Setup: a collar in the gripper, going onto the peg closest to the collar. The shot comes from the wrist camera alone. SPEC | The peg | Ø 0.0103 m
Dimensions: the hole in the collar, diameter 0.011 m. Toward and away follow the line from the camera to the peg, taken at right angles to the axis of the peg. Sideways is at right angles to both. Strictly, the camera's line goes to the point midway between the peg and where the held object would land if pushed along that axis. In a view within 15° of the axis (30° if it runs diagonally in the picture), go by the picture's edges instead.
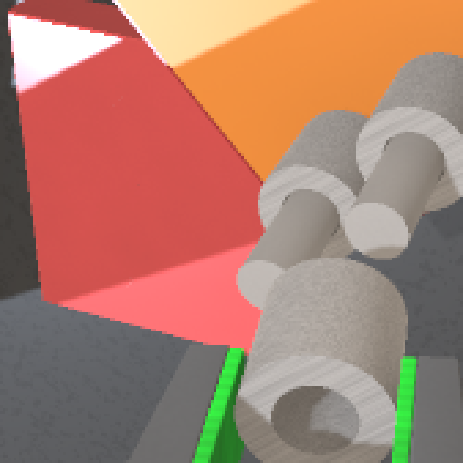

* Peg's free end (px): (376, 231)
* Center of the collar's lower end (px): (335, 316)
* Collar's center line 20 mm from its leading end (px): (317, 410)
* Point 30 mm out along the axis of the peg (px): (310, 357)
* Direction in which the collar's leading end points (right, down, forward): [0.07, -0.49, 0.87]

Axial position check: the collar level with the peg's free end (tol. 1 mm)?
No
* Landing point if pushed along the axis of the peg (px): (371, 247)

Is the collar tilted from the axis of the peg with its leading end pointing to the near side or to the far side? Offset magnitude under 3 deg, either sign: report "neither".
Far side

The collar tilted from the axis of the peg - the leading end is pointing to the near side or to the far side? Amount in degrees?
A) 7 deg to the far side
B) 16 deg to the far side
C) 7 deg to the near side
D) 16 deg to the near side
A

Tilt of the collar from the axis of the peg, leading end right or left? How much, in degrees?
Left, 10 deg

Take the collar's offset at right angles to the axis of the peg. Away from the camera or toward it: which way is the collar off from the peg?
away

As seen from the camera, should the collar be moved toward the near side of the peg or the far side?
near
